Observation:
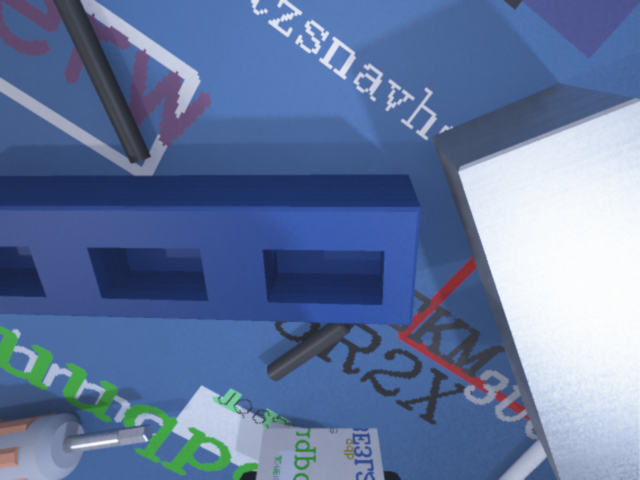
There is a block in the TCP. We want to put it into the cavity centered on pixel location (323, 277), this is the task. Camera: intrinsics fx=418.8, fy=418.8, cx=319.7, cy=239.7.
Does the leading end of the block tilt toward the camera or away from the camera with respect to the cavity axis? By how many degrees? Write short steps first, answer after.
If it were straight, the block would be seen about 51° from end-on
It's seen about 52° from end-on
Its back end leans 52 - 51 = 1° away from the camera, so its leading end points toward the camera
Answer: toward, 1°
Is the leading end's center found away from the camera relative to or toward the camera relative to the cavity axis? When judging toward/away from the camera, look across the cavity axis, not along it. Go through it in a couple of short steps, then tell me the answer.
Leading end at [320, 446], cavity at [323, 277]
Gap along the axis ≈ 12.5 mm
Pushed straight in, it lands at [324, 404]
Its miss has a component of 124.4 px away from the camera
Scale that way ≈ 3.32 px/mm
Offset = 124.4 / 3.32 = 37.5 mm
Answer: away
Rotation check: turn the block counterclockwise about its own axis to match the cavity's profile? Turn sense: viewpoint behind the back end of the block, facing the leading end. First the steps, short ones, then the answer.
Across its leading end, its midline runs from [267, 446] to [372, 446]
Matched to the cavity, that would run from [267, 447] to [372, 444]
So it's rolled about 2° clockwise
Answer: yes
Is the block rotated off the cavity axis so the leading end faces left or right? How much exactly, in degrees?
left, 5°
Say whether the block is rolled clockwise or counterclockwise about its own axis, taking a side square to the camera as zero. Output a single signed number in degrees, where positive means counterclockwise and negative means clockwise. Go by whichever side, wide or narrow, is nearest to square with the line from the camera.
0
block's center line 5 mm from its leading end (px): [320, 465]
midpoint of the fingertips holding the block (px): [320, 478]
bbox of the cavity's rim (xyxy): [262, 249, 384, 305]
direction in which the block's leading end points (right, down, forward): [0.00, -0.44, 0.90]
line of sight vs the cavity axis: 30°
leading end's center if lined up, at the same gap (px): [318, 310]
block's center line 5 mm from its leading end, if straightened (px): [318, 465]
